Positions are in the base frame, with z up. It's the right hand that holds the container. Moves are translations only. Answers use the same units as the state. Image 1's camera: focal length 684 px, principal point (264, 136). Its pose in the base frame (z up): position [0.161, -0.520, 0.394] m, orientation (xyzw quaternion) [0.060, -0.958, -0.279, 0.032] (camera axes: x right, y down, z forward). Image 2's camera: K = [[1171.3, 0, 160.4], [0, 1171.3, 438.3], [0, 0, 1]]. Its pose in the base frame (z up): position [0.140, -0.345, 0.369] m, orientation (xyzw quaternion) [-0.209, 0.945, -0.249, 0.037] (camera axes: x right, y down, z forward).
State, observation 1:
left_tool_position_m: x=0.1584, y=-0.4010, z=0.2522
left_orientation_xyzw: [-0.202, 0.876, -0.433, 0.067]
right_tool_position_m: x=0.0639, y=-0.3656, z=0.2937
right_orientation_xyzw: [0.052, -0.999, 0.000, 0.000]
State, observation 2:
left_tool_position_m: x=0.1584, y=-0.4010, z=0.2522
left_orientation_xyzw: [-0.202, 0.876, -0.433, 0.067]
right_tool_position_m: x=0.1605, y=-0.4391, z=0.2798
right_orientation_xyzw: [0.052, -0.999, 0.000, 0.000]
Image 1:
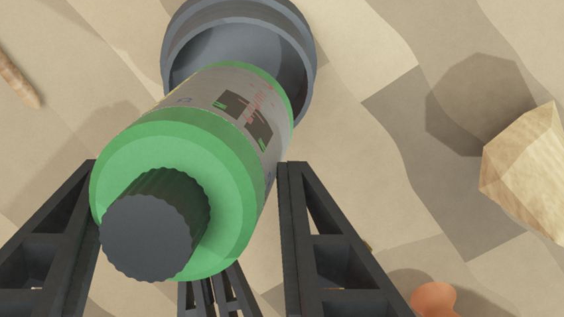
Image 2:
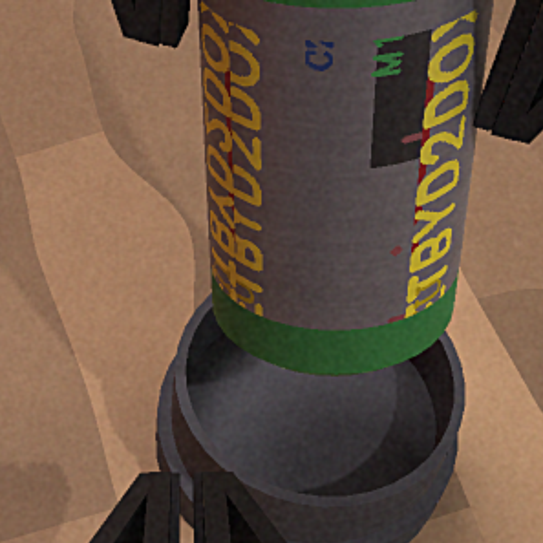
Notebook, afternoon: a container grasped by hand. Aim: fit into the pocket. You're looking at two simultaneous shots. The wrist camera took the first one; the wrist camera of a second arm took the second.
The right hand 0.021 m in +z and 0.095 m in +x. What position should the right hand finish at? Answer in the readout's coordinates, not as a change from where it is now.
x=0.2555, y=-0.4391, z=0.3008
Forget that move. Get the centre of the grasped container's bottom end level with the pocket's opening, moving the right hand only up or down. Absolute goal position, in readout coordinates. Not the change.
x=0.1605, y=-0.4391, z=0.2643
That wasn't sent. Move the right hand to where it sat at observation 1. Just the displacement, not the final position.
x=-0.0966, y=0.0735, z=0.0139
